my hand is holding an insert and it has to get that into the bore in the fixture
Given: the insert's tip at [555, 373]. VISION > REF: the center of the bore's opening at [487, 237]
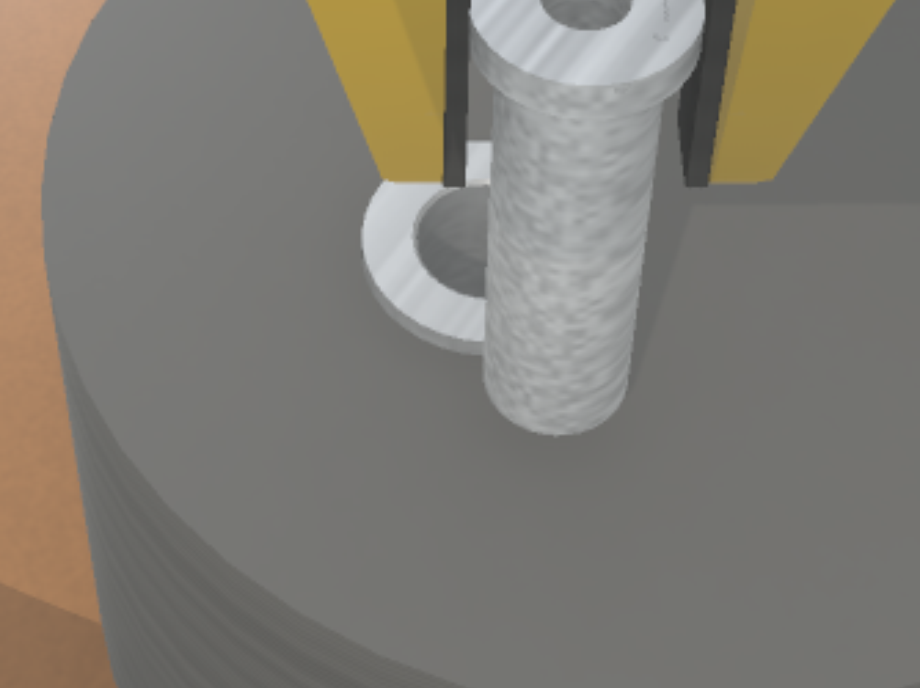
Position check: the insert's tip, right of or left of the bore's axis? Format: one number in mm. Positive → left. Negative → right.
-4.2
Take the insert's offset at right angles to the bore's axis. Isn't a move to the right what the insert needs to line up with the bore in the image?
No
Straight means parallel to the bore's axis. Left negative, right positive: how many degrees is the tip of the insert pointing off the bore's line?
2°
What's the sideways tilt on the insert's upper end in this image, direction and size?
Left, 2°
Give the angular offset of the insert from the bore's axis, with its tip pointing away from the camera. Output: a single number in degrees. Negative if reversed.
-1
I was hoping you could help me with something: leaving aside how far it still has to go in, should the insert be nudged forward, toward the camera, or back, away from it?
back
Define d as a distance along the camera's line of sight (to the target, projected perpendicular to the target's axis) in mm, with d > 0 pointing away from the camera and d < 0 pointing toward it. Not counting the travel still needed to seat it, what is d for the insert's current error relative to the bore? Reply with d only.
-9.0
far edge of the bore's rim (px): [494, 182]
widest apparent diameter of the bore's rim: 141 px
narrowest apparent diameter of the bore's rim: 112 px
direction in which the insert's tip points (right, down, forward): [0.00, 0.69, 0.72]
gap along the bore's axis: 1.6 mm
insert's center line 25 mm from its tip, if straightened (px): [605, 27]
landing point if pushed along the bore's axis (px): [552, 391]
